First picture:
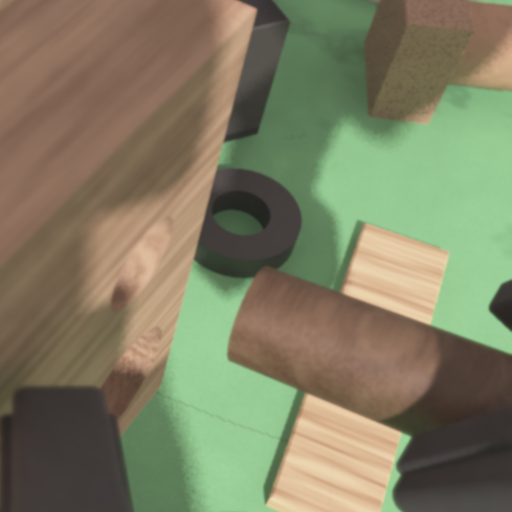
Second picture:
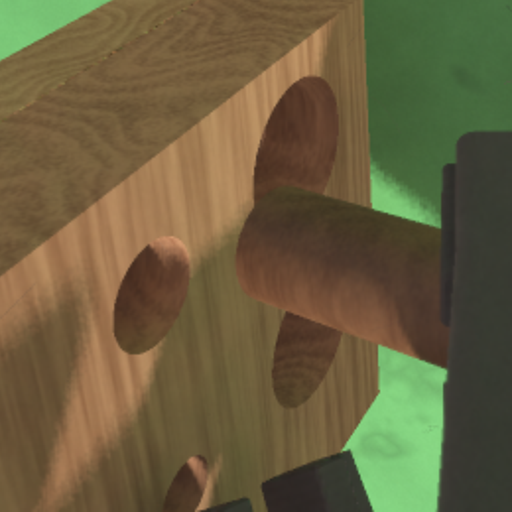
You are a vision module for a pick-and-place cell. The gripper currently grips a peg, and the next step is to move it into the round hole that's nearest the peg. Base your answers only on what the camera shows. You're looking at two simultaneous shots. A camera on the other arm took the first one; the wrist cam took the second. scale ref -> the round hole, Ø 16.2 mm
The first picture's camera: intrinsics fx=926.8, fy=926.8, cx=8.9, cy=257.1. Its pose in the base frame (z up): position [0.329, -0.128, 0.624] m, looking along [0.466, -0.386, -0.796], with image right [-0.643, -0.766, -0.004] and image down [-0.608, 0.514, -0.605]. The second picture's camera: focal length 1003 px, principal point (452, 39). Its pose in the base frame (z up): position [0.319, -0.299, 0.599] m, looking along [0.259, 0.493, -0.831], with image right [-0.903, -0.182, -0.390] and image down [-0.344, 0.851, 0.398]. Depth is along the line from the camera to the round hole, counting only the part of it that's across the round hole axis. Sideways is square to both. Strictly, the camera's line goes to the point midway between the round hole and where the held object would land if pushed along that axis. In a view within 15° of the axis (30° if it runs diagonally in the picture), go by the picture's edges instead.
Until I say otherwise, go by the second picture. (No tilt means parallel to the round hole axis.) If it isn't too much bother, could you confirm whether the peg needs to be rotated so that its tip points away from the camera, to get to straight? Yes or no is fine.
No

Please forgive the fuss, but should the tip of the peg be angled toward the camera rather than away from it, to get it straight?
Yes

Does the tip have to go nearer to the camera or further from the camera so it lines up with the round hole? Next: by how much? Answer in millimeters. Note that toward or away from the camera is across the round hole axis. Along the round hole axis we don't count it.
Nearer, 0.2 mm

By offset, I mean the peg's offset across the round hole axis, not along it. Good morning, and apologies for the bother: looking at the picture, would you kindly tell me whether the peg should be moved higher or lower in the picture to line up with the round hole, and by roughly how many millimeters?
Lower, by 11.0 mm

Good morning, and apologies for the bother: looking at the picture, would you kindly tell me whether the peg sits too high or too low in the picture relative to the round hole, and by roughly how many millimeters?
Too high, by 11.0 mm
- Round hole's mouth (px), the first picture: (142, 264)
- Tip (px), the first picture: (248, 314)
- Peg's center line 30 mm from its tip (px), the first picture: (455, 394)
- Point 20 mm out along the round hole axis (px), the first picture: (262, 336)
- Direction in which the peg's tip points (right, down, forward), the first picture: [-0.83, -0.34, 0.45]
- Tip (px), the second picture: (276, 242)
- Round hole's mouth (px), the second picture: (153, 294)
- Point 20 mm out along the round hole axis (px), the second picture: (279, 334)
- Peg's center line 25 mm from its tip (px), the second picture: (432, 293)
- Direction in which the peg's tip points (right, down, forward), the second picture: [-0.85, -0.14, 0.51]
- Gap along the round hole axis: 15.2 mm
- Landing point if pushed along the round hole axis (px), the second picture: (182, 216)
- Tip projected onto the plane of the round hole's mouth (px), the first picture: (163, 264)
